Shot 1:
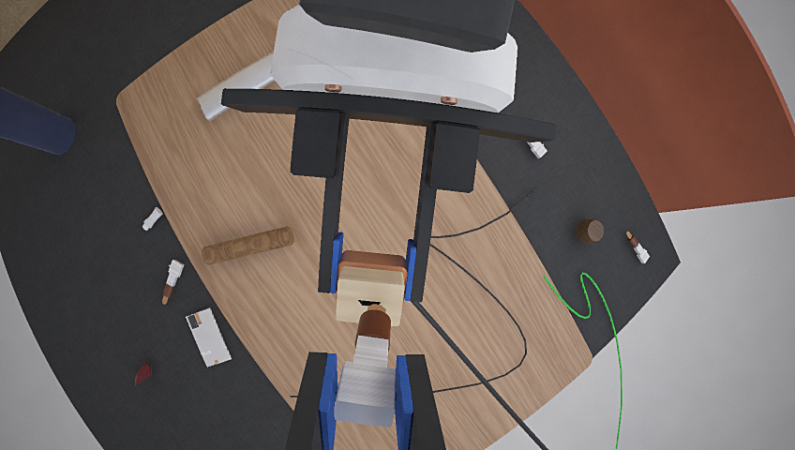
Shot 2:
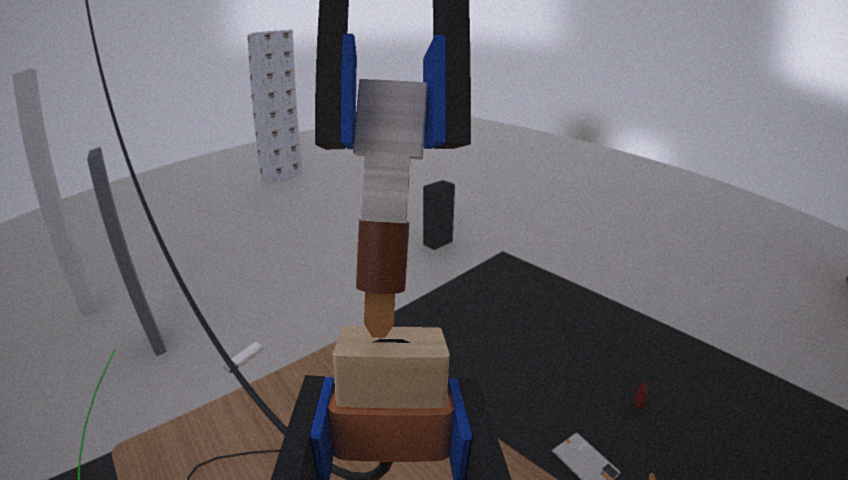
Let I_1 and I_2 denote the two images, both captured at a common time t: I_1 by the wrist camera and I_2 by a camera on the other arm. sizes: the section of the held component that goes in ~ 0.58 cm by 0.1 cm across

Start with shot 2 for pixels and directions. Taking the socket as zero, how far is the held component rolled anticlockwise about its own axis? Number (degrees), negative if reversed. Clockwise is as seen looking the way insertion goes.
-3
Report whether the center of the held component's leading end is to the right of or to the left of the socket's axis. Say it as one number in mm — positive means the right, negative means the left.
-2.6
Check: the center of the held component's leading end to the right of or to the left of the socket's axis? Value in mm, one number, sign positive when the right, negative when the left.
-2.6
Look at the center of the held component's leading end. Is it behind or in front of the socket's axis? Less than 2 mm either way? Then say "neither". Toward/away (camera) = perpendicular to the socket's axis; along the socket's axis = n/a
neither
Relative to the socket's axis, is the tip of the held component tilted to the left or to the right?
left
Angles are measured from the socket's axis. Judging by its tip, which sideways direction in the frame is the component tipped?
Left
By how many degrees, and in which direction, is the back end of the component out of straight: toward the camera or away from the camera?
2°, away from the camera
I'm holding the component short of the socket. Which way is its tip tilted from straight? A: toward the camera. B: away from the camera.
A
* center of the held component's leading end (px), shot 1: (377, 305)
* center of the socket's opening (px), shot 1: (369, 303)
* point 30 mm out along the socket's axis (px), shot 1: (364, 357)
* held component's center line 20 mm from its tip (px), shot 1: (372, 340)
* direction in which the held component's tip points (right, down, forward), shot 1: [0.01, -0.29, 0.96]
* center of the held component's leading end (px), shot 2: (378, 337)
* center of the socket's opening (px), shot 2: (391, 340)
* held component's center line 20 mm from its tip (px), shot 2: (383, 236)
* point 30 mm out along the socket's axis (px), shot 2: (394, 186)
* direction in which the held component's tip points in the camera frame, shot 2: [-0.07, 0.99, 0.11]
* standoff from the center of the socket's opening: 0.7 mm
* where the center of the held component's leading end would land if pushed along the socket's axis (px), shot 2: (378, 340)
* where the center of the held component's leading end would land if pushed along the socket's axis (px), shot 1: (377, 304)
